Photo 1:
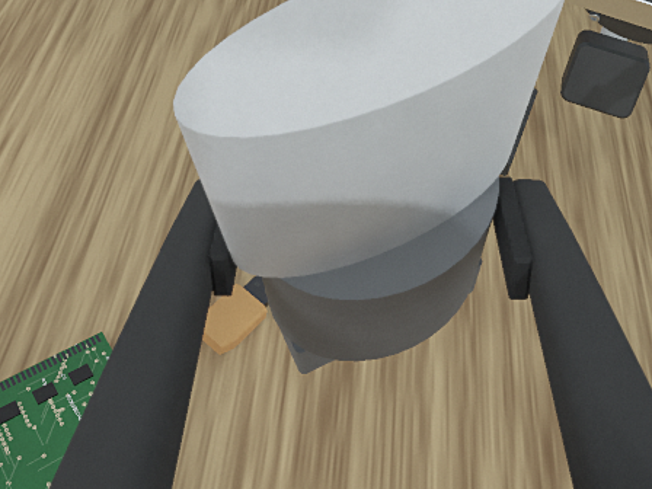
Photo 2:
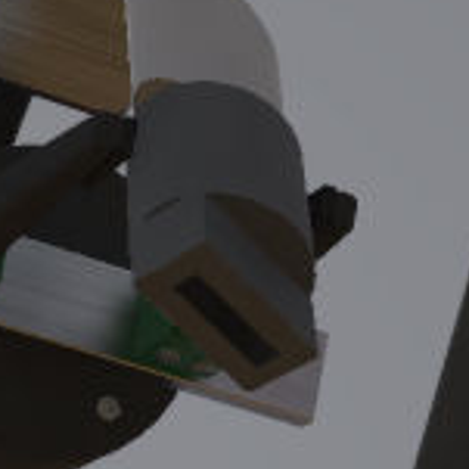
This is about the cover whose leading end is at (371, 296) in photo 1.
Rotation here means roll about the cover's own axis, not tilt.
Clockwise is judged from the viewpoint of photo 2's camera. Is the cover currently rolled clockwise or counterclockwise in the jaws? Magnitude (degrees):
clockwise, 27°
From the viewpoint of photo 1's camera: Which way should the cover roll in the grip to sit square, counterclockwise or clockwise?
clockwise
